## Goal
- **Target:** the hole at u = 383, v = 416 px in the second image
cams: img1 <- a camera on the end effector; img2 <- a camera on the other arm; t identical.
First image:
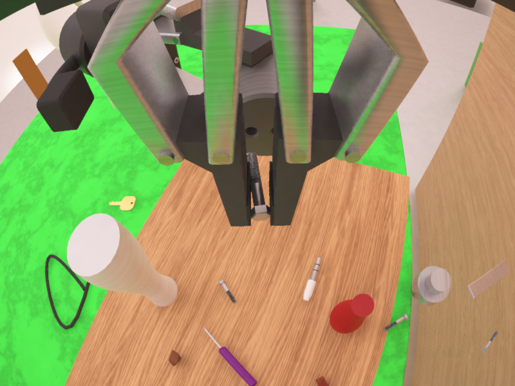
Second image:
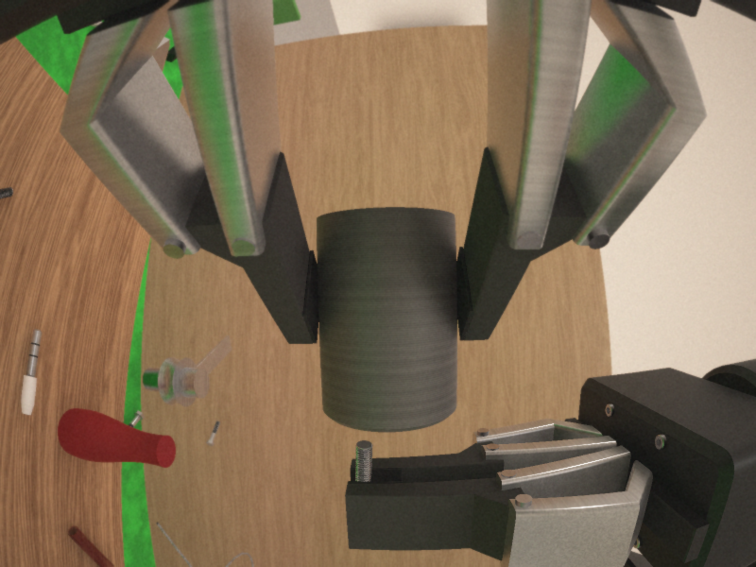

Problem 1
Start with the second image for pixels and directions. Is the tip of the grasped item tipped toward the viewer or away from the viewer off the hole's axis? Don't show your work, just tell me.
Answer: toward
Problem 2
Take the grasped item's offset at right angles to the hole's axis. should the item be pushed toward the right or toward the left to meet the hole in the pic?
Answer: toward the right
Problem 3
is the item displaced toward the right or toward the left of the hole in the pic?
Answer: toward the left
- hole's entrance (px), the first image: [251, 132]
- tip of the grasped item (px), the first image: [251, 155]
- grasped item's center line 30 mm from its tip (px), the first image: [261, 214]
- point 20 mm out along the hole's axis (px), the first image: [251, 166]
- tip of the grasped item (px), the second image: [364, 444]
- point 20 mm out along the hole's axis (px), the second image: [385, 476]
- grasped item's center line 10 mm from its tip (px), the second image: [363, 471]
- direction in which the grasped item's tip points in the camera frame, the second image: [0.03, -0.99, -0.16]
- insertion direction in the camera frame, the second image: [-0.02, -1.00, -0.02]
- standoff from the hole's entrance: 8.7 mm
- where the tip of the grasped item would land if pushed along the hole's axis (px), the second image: [363, 417]
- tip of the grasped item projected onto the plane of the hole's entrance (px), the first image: [251, 141]
